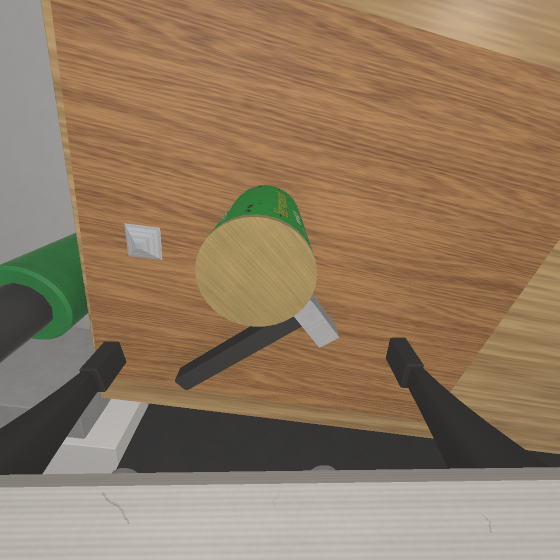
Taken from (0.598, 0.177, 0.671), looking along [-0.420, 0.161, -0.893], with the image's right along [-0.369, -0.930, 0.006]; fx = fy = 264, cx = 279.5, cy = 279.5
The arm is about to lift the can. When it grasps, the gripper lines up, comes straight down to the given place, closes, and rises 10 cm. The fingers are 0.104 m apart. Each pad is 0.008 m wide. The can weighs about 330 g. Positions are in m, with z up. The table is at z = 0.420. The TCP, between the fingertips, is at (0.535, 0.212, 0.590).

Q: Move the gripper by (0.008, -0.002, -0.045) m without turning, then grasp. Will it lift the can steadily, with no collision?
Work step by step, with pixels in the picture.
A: Open fingertips: (160, 281) and (356, 278)
Their height above the table: 0.125 m
Way in: clear.
Between the pads: nothing. They close 0.003 m short of it.
Answer: No
